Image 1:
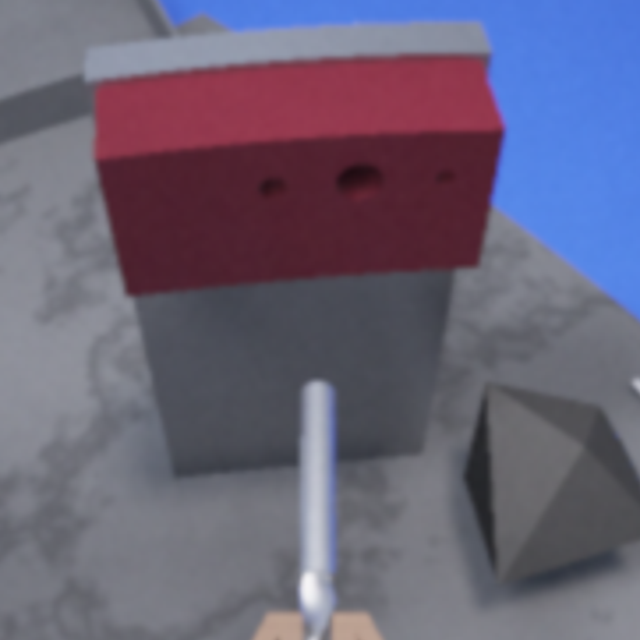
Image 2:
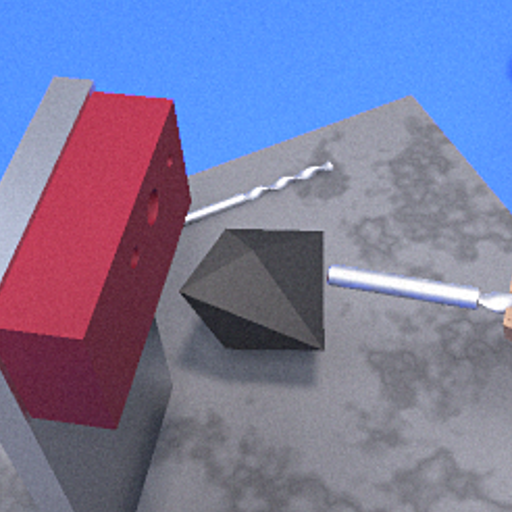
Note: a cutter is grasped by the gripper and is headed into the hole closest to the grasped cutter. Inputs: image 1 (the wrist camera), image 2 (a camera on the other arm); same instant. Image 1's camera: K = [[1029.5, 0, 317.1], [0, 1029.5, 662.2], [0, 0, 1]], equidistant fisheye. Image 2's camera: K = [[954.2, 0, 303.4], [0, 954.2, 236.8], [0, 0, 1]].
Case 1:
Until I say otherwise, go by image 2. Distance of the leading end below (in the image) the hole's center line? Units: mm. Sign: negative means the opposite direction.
-2
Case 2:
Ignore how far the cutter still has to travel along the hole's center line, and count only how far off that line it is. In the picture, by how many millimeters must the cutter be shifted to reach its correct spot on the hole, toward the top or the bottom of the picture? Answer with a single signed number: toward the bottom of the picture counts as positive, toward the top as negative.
+2 mm
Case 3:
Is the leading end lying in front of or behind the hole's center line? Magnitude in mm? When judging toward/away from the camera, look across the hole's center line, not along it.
Behind, 3 mm
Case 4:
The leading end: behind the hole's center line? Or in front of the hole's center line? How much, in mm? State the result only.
Behind, 3 mm
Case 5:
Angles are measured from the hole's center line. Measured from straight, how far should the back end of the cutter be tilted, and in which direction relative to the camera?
7.5°, away from the camera
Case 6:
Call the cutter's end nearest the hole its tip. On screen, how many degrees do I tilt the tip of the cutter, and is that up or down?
2.5°, down
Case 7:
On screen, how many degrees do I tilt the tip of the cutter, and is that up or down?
2.5°, down
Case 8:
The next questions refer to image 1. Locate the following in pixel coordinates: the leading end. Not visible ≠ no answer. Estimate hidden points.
(317, 389)
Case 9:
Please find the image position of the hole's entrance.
(273, 188)
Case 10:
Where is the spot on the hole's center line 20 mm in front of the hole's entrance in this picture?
(284, 274)
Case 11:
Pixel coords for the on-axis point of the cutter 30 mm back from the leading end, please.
(317, 567)
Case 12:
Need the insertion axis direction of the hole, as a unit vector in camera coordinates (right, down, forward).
[-0.11, -0.94, 0.33]
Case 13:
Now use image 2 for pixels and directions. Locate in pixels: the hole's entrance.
(134, 257)
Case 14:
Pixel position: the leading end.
(329, 274)
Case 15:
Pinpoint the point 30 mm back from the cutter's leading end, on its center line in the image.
(470, 297)
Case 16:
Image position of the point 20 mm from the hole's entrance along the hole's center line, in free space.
(225, 268)
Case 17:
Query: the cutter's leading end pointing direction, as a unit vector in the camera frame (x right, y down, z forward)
[-0.95, -0.15, 0.26]
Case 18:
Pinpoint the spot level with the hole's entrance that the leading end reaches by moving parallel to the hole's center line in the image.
(139, 251)
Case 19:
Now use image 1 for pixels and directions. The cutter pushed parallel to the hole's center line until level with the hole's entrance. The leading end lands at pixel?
(289, 191)
